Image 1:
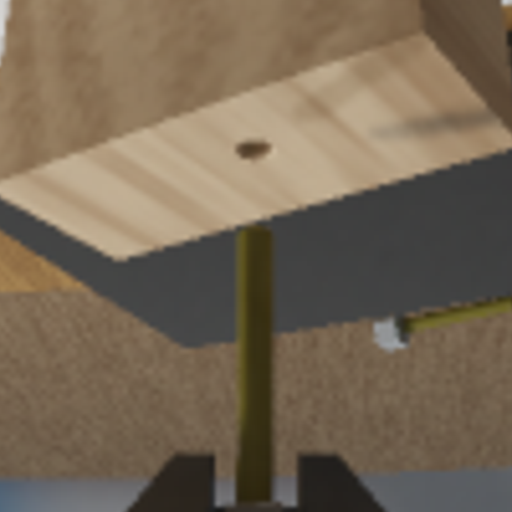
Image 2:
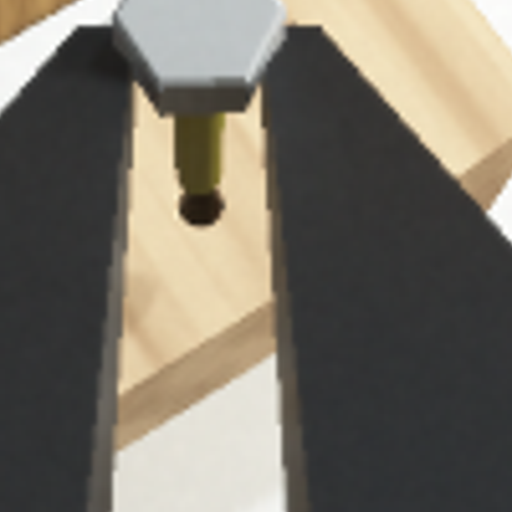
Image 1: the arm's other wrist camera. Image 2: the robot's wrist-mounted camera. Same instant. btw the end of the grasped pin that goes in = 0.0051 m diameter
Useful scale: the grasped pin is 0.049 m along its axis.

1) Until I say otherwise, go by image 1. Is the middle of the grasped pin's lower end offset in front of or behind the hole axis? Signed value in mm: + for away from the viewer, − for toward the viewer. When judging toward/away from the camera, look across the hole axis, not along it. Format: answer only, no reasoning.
0.0
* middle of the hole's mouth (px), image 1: [255, 150]
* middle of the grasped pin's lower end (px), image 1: [255, 232]
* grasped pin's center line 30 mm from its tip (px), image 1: [255, 433]
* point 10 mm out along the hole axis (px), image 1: [255, 210]
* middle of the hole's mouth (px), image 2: [199, 205]
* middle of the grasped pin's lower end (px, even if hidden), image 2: [198, 173]
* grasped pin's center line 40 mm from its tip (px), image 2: [198, 50]
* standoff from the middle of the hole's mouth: 13.5 mm
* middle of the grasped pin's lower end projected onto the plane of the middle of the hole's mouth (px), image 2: [198, 205]
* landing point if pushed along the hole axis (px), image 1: [255, 150]
